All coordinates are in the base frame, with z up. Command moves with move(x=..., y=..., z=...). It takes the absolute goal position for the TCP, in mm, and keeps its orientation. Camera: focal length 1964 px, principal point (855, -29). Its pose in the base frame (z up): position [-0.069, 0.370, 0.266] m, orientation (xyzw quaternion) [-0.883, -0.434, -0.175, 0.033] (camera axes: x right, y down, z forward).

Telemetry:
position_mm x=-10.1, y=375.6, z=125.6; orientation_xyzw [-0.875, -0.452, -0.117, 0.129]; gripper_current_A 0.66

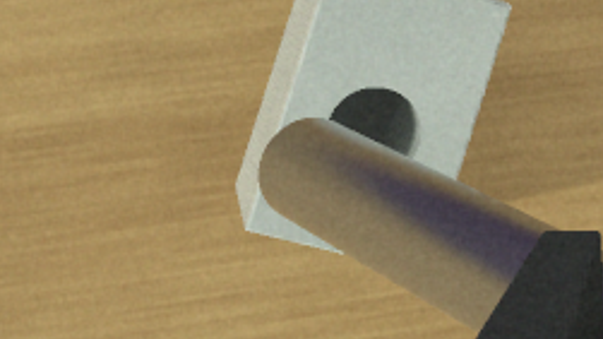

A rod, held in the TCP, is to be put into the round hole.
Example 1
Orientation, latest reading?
[-0.875, -0.452, -0.117, 0.129]
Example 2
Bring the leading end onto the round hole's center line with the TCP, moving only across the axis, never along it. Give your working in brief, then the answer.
Now at x=-10.1, y=375.6, z=125.6
Move by x=7.6, y=6.8, z=0.0
x: -10.1 + 7.6 = -2.5
y: 375.6 + 6.8 = 382.4
z: 125.6 + 0.0 = 125.6
Answer: move(x=-2.5, y=382.4, z=125.6)
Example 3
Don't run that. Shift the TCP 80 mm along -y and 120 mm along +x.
move(x=109.9, y=295.6, z=125.6)
